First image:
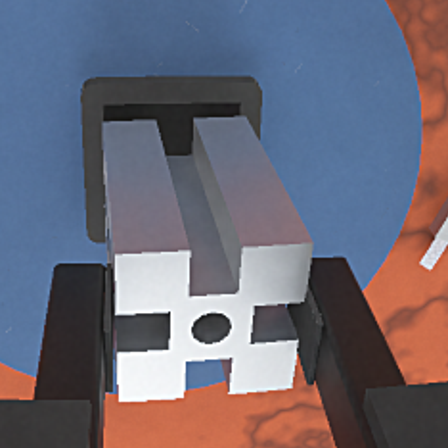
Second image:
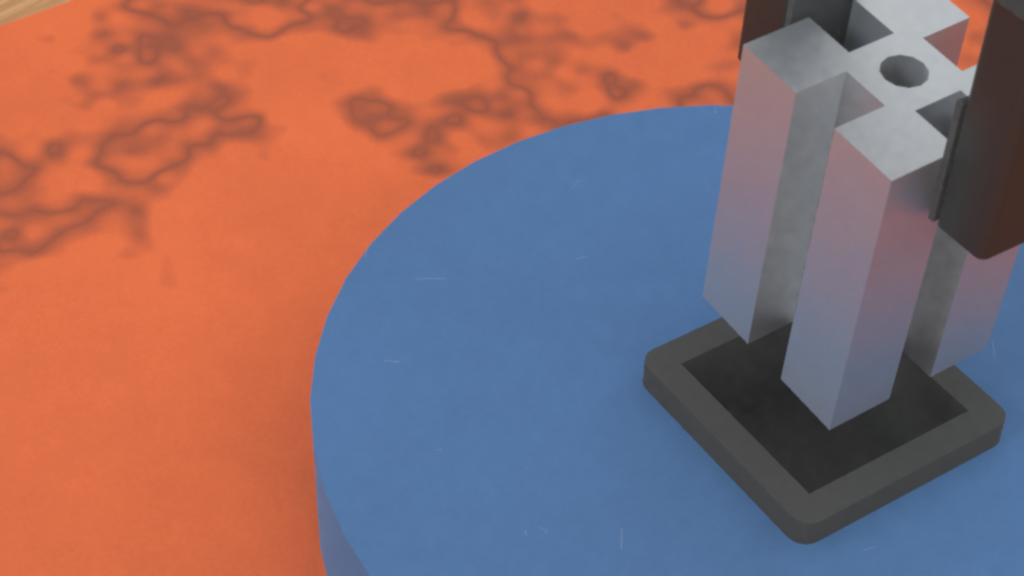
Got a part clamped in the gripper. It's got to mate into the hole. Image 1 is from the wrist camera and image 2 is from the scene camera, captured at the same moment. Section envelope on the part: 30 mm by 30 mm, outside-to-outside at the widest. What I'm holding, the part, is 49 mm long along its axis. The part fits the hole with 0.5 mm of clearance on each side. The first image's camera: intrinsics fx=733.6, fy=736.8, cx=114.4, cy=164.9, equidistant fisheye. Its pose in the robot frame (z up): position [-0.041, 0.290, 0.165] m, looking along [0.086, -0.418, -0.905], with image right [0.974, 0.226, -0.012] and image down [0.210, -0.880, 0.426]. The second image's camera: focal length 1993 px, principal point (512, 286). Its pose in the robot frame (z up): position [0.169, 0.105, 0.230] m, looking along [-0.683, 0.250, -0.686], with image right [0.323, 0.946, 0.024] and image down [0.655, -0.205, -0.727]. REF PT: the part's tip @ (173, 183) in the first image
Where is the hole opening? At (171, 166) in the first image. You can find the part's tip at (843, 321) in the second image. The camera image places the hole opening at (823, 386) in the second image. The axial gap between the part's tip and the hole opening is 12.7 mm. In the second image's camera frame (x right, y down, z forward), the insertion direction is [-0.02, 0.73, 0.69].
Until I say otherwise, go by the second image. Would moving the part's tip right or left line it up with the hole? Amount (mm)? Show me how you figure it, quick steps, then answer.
Leading end at (843, 321), hole at (823, 386)
Gap along the axis ≈ 12.7 mm
Pushed straight in, it lands at (832, 380)
Its miss has a component of 7.6 px right
Scale that way ≈ 6.63 px/mm
Offset = 7.6 / 6.63 = 1.1 mm
So: Left, 1.1 mm

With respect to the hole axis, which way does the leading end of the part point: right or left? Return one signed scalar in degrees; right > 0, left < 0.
-2

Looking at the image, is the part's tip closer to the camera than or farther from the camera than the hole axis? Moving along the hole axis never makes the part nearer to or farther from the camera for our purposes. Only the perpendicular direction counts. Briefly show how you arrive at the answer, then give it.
The second image: leading end at (843, 321), hole at (823, 386)
The first image: leading end at (173, 183), hole at (171, 166)
Let g be the gap along the axis, d the offset away from the second image's camera, and s the offset to the right in the second image
s ≈ 1.1 mm
In the second image it looks 10.1 mm out along the axis: 0.7 g + 0.71 d = 10.1
In the first image it looks 3.7 mm out along the axis: 0.43 g - 0.74 d - 0.52 s = 3.7
Solving: g = 12.8 mm, d = 1.6 mm
So: Farther

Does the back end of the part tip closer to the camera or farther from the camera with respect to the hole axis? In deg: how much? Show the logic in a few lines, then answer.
If it were straight, the part would be seen about 47° from end-on
It's seen about 43° from end-on
Its back end leans 47 - 43 = 4° closer to the camera, so its leading end points farther from the camera
So: Closer, 4°
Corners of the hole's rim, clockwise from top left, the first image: (102, 104), (240, 102), (234, 223), (106, 226)
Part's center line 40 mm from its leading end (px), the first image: (202, 294)
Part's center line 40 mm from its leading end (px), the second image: (891, 122)
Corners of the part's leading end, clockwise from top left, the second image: (702, 296), (856, 222), (986, 347), (829, 430)
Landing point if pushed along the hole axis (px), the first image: (170, 158)
